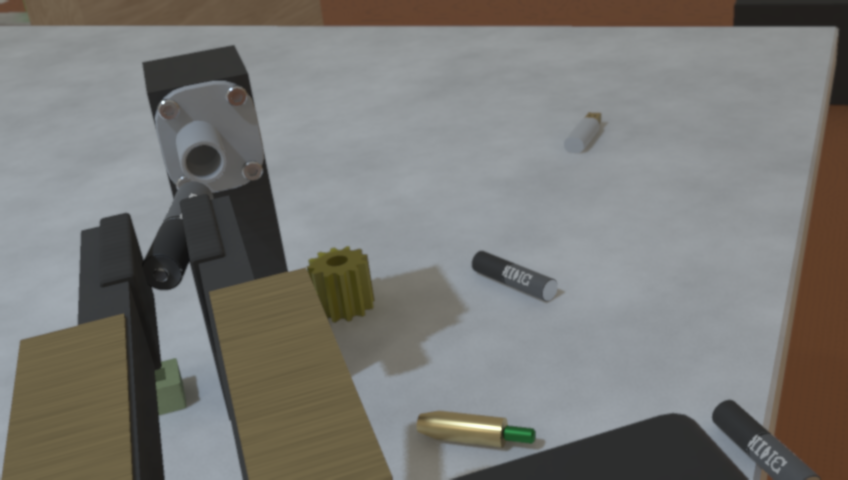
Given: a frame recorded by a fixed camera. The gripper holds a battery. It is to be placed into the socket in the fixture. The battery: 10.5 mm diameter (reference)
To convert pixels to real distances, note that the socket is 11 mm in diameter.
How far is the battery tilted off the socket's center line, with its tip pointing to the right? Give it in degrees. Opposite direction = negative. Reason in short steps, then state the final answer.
Tip at (195, 197)
30 mm back along its center line: (173, 246)
If it were straight, that would be at (205, 240)
The difference has a component of 32.3 px to the left
At about 3.96 px/mm, that's 32.3 / 3.96 = 8.2 mm
Its tail end leans asin(8.2 / 30) = 16° that way, so its tip points to the right
Final answer: 16

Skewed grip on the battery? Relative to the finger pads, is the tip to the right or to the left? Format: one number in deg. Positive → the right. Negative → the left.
16

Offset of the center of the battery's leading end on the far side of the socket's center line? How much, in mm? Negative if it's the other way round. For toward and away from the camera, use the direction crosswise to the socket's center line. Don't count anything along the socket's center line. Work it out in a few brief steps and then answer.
Tip at (195, 197), socket at (204, 162)
Gap along the axis ≈ 31.2 mm
Pushed straight in, it lands at (186, 160)
Its miss has a component of 5.8 px nearer to the camera
Scale that way ≈ 3.01 px/mm
Offset = 5.8 / 3.01 = 1.9 mm
Final answer: -1.9

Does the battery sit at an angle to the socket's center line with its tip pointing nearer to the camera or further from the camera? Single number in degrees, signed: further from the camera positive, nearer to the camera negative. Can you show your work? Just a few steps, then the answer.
Tip at (195, 197)
30 mm back along its center line: (173, 246)
If it were straight, that would be at (205, 240)
The difference has a component of 0.2 px further from the camera
At about 3.5 px/mm, that's 0.2 / 3.5 = 0.1 mm
Its tail end leans asin(0.1 / 30) = 0° that way
Final answer: 0
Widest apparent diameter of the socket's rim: 36 px
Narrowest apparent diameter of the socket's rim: 33 px
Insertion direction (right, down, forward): [-0.28, -0.41, 0.87]
